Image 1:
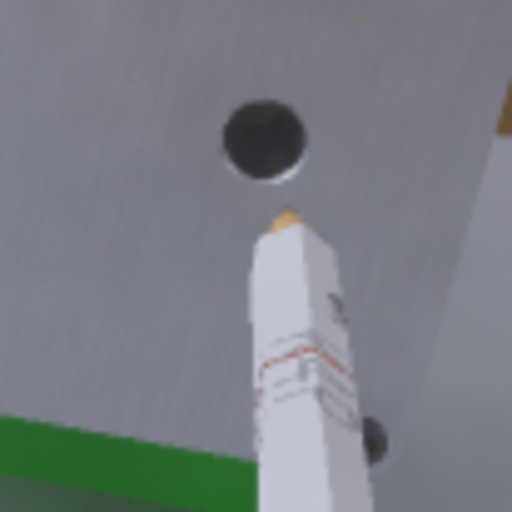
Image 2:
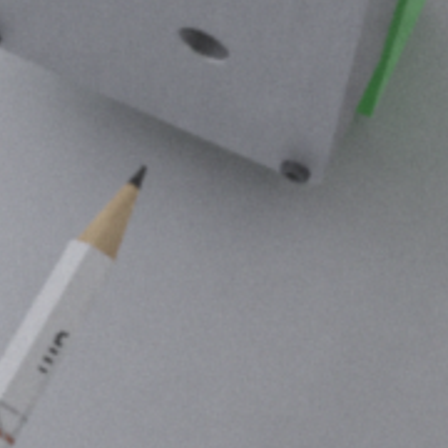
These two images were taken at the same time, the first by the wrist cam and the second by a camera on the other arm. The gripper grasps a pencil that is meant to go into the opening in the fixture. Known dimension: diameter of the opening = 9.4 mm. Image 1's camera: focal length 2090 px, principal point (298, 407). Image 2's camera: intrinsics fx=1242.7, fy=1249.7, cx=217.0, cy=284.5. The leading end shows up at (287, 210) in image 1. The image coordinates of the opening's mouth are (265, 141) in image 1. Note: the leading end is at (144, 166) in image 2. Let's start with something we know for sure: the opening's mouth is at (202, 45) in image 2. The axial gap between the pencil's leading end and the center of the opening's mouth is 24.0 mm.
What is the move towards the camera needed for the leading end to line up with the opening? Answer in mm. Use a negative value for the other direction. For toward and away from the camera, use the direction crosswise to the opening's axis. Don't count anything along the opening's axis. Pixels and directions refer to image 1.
0

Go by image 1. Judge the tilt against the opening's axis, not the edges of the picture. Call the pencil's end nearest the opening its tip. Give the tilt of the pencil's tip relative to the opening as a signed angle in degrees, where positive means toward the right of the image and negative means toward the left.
+2.5°

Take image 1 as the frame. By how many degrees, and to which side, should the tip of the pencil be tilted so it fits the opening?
2.5° to the left
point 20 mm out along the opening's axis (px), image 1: (277, 196)
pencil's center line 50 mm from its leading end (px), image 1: (304, 397)
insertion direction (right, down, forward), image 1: [-0.08, -0.41, 0.91]
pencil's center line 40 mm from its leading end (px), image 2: (21, 376)
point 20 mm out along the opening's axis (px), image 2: (151, 144)
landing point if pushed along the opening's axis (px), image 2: (206, 47)
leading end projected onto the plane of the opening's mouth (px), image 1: (271, 143)
